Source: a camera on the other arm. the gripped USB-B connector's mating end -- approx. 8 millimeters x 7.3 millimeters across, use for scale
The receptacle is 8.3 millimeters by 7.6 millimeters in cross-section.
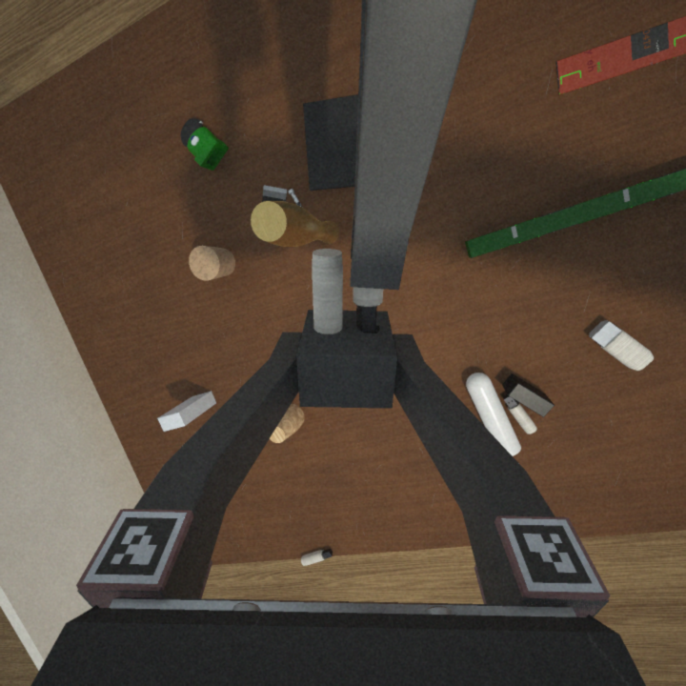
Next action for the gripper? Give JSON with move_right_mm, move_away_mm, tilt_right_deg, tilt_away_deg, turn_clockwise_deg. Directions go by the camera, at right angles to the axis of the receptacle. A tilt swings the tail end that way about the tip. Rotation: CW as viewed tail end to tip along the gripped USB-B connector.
{"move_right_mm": 1.6, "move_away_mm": 0.2, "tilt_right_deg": 0, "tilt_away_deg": -4, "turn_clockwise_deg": 8}
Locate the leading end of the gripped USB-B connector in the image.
(366, 328)
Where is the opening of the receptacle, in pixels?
(370, 329)
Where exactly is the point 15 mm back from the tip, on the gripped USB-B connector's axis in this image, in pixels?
(367, 295)
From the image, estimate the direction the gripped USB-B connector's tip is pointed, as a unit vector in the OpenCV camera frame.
[-0.01, 0.90, 0.44]
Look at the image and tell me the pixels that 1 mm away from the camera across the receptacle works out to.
1.1
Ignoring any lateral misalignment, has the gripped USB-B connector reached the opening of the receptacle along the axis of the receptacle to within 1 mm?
Yes
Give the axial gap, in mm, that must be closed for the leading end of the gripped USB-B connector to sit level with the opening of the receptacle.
0.4 mm
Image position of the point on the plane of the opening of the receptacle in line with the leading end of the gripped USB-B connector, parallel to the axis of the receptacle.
(366, 329)
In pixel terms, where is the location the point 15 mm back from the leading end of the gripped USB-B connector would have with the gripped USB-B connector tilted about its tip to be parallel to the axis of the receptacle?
(368, 295)
